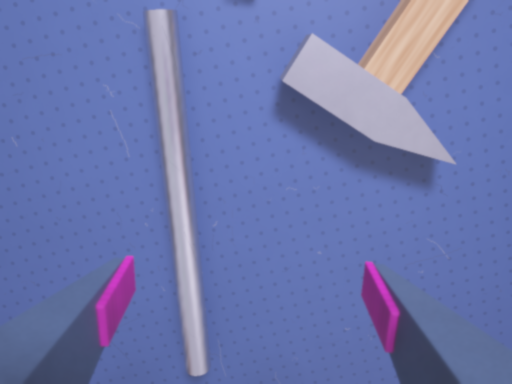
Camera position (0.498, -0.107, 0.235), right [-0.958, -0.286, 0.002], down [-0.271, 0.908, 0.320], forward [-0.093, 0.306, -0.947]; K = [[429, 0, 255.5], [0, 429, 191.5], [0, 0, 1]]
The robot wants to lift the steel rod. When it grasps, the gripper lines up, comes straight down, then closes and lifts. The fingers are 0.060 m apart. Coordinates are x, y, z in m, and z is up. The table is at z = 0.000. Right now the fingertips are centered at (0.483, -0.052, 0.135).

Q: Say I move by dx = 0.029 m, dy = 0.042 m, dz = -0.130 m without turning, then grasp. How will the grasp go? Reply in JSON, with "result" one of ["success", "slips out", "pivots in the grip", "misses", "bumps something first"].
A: {"result": "success"}

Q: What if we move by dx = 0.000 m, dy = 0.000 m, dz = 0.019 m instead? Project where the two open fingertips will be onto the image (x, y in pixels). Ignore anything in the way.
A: (113, 314) and (382, 320)
